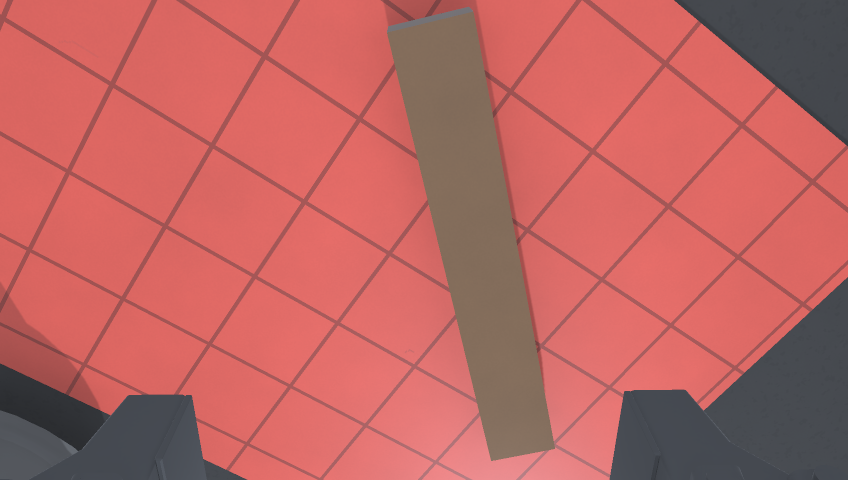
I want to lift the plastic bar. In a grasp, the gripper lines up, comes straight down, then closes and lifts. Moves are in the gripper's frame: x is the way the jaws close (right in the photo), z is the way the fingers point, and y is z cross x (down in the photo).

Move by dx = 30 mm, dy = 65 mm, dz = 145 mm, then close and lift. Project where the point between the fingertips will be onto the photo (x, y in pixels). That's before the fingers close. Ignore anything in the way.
(479, 321)

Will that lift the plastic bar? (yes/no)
yes

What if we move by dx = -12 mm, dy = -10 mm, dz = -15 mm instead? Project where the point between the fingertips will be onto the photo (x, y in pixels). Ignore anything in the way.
(328, 462)

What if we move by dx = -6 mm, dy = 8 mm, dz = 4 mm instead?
(375, 461)

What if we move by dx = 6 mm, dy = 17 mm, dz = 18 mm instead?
(436, 445)

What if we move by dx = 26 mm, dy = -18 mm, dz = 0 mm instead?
(564, 357)
